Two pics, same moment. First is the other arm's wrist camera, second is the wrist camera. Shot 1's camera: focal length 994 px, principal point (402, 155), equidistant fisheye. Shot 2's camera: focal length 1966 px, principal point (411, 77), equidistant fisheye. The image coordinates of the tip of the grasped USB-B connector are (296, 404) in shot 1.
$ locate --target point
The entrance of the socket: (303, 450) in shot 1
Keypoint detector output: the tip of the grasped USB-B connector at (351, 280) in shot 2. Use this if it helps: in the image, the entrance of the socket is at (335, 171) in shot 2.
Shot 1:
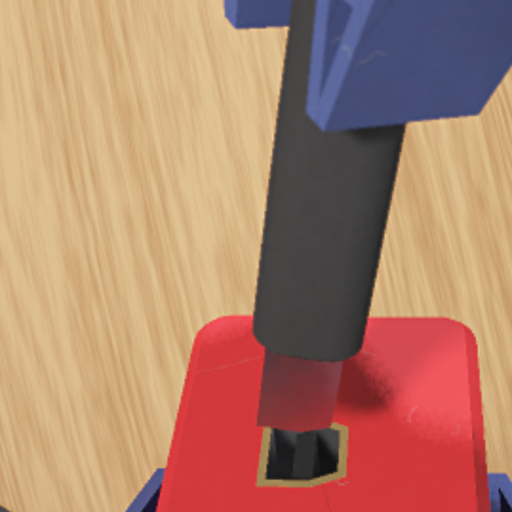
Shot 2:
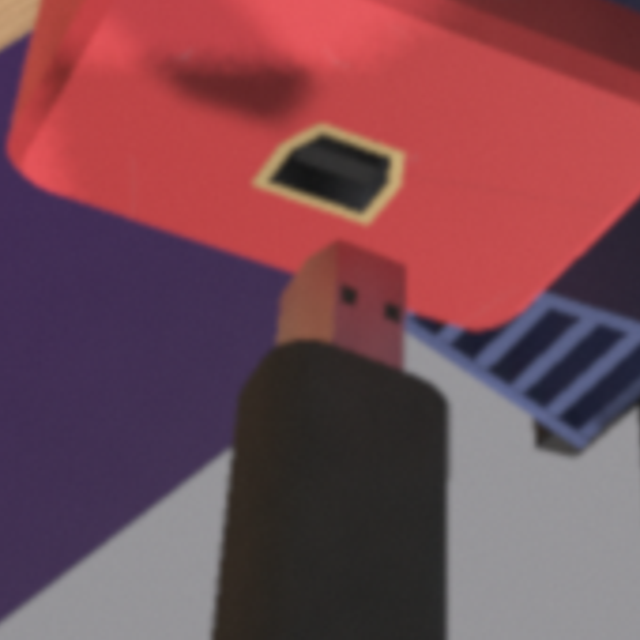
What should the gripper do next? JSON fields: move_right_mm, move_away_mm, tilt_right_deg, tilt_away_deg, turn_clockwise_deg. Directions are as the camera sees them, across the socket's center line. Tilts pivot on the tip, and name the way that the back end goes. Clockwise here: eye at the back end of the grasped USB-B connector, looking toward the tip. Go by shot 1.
{"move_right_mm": 0.3, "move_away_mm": 1.9, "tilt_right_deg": -10, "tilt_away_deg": -2, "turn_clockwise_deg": 0}
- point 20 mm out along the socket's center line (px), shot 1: (290, 316)
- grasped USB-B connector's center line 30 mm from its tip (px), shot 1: (336, 146)
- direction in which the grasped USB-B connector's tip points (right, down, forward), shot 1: [-0.17, 0.86, 0.48]
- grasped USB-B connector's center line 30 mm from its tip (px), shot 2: (331, 606)
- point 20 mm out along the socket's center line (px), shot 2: (317, 391)
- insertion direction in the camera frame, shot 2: [0.04, -0.75, 0.66]
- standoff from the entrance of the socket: 9.6 mm
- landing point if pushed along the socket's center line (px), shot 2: (358, 179)
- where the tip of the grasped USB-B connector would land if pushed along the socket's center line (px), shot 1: (302, 464)
